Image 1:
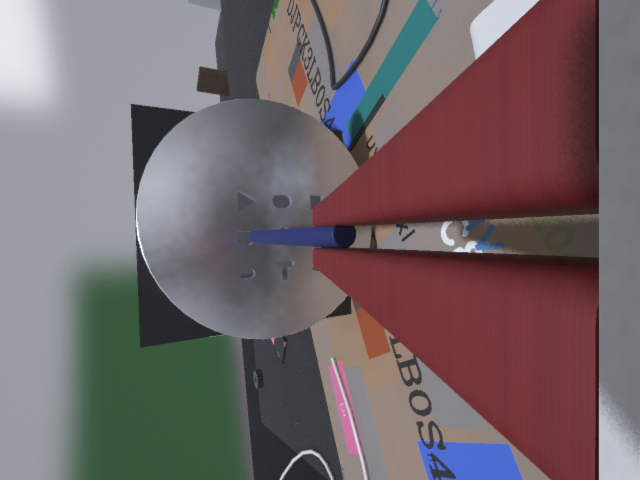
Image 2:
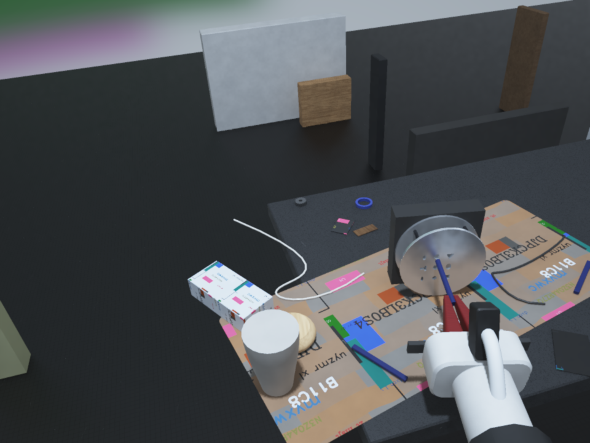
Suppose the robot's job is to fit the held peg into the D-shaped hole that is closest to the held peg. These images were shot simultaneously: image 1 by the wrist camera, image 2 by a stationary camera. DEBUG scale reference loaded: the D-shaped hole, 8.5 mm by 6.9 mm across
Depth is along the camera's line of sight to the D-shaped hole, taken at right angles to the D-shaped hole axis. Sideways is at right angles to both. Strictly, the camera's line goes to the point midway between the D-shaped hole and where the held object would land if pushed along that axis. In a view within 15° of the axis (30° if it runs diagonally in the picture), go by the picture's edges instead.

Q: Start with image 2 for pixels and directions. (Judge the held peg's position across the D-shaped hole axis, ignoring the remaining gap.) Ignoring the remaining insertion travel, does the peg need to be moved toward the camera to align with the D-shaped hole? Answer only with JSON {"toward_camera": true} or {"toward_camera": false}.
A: {"toward_camera": true}

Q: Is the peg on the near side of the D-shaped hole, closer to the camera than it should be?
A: No

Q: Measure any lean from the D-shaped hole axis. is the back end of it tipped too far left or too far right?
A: left
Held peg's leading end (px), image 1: (257, 235)
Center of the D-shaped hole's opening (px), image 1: (245, 237)
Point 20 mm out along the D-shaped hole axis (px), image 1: (256, 234)
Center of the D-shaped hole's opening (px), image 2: (437, 256)
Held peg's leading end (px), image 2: (437, 260)
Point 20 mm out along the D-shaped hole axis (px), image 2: (441, 266)
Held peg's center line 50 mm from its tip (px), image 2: (447, 286)
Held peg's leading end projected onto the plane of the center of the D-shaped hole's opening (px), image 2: (437, 259)
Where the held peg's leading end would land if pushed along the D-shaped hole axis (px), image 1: (255, 236)

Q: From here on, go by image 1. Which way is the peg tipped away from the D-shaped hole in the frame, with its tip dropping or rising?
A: rising

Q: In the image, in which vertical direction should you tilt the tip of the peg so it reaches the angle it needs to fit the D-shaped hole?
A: Down
